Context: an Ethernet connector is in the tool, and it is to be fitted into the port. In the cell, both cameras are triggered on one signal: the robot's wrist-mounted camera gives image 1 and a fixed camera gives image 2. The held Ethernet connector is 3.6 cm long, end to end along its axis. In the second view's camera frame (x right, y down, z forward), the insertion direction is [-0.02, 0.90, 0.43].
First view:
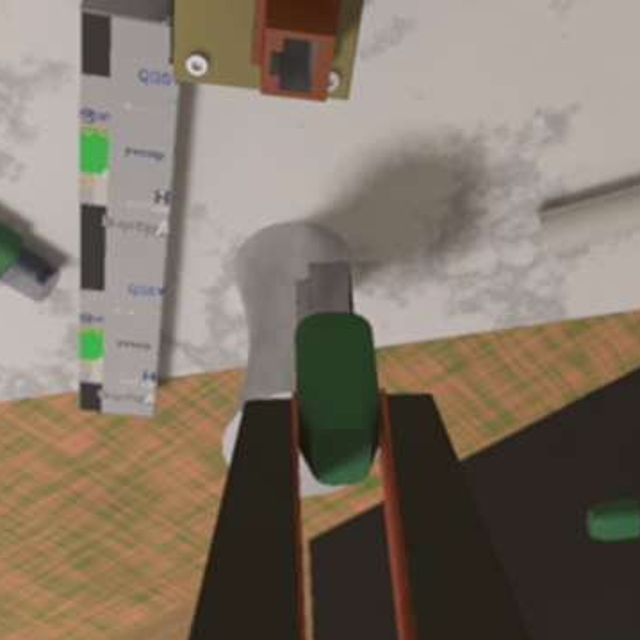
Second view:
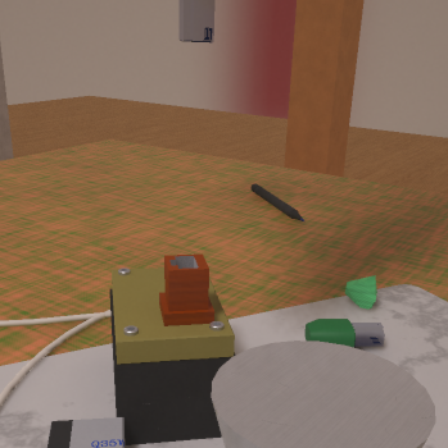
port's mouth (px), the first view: [297, 66]
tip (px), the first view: [329, 289]
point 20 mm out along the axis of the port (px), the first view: [300, 116]
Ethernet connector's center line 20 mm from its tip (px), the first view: [335, 375]
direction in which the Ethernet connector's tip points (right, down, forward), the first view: [-0.09, -0.74, 0.66]
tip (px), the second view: [198, 41]
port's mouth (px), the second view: [186, 262]
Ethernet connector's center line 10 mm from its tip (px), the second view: [198, 6]
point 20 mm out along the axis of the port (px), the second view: [186, 208]
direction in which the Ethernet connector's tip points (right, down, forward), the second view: [-0.02, 0.90, 0.44]
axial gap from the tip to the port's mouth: 73.7 mm
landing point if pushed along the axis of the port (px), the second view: [194, 261]
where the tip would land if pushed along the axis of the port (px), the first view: [313, 65]
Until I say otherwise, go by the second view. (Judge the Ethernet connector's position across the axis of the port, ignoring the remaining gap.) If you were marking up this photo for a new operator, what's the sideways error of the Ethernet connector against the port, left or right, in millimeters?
Right, 3.1 mm
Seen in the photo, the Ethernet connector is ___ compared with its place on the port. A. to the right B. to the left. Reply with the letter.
A
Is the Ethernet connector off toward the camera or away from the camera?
away from the camera
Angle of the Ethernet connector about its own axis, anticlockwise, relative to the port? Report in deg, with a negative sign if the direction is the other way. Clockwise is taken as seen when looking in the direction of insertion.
8
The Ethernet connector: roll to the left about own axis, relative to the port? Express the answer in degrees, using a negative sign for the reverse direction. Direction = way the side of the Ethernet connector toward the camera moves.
-8
